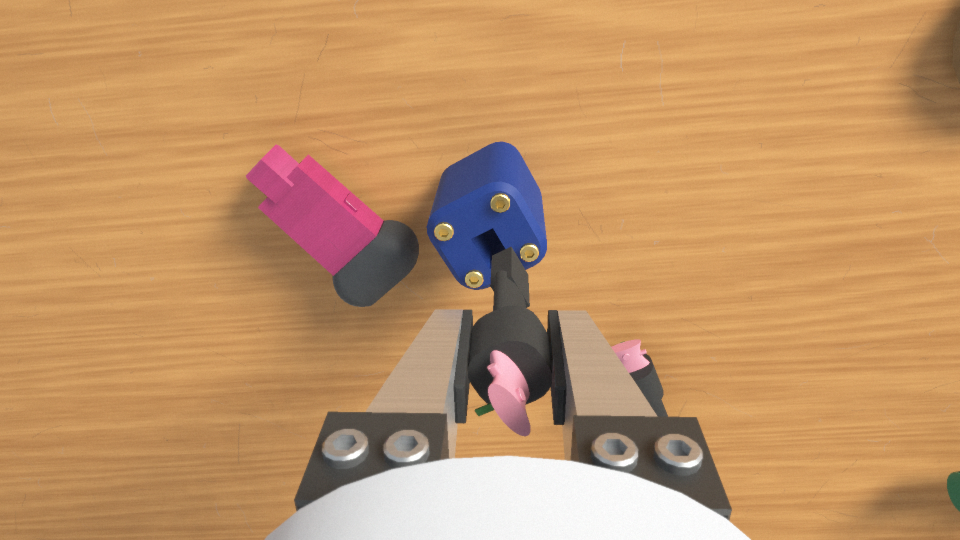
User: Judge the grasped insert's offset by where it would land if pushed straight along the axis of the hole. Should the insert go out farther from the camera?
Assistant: Yes

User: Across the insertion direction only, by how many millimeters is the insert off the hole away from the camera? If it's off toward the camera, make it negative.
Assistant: -1.1 mm

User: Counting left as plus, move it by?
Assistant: 5.2 mm

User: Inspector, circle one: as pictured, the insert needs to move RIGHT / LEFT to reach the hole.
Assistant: Left

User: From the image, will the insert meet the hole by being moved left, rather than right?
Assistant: Yes

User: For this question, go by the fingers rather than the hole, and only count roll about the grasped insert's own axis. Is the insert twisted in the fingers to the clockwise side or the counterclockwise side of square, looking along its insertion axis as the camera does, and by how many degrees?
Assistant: the counterclockwise side, 28.6 degrees

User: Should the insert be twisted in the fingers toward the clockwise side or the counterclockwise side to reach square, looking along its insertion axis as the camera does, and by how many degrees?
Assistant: the clockwise side, 28.6 degrees

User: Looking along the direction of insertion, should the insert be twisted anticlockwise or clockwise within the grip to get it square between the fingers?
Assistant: clockwise
